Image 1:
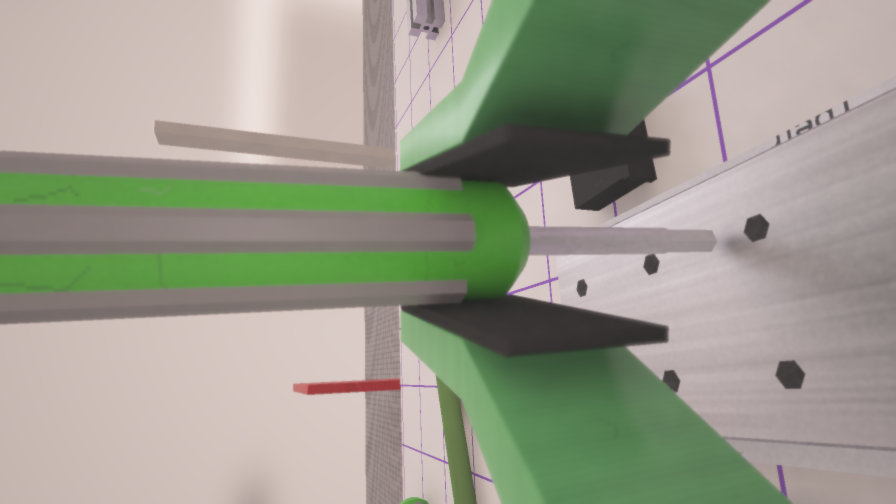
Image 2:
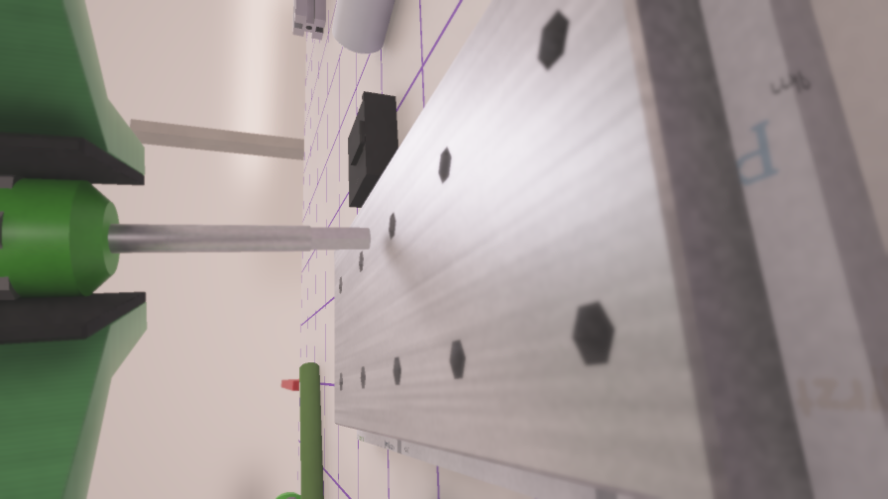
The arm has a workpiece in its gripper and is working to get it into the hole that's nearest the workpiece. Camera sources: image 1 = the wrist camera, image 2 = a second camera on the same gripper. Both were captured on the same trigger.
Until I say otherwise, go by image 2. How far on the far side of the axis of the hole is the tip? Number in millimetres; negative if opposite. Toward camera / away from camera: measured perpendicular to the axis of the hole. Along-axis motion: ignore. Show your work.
Image 2: tip at (368, 238), hole at (392, 225)
Image 1: tip at (707, 240), hole at (756, 228)
Let g be the gap along the axis, d the offset away from image 2's camera, and s the offset downward in image 2
s ≈ 2.4 mm
In image 2 it looks 4.0 mm out along the axis: 0.96 g + 0.26 d = 4.0
In image 1 it looks 6.9 mm out along the axis: 0.62 g + 0.79 d - 0.06 s = 6.9
Solving: g = 2.2 mm, d = 7.2 mm
So: +7.2
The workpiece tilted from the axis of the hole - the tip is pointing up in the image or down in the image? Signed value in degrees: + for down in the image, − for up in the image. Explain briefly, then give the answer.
Tip at (368, 238)
50 mm back along its center line: (15, 238)
If it were straight, that would be at (16, 220)
The difference has a component of 17.9 px down in the image
At about 7.15 px/mm, that's 17.9 / 7.15 = 2.5 mm
Its tail end leans asin(2.5 / 50) = 3° that way, so its tip points up in the image
So: -3
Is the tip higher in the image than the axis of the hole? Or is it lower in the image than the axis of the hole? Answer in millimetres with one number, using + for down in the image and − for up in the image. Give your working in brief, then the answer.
Tip at (368, 238), hole at (392, 225)
Gap along the axis ≈ 2.2 mm
Pushed straight in, it lands at (380, 239)
Its miss has a component of 14.0 px down in the image
Scale that way ≈ 5.87 px/mm
Offset = 14.0 / 5.87 = 2.4 mm
So: +2.4
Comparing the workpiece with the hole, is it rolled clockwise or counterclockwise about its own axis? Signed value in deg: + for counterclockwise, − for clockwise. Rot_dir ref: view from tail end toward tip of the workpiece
-17
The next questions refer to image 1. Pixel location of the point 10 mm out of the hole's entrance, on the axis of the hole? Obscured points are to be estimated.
(710, 224)
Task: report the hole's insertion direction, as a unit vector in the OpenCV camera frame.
[0.93, 0.04, 0.36]
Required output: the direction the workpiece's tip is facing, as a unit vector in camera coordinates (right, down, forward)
[0.93, -0.01, 0.36]
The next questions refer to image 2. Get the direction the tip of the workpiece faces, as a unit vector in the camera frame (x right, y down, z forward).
[0.93, -0.01, 0.36]
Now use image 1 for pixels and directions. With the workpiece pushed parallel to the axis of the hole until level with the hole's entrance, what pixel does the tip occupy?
(717, 241)
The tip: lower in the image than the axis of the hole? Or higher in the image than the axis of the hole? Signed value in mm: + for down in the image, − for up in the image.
+2.7
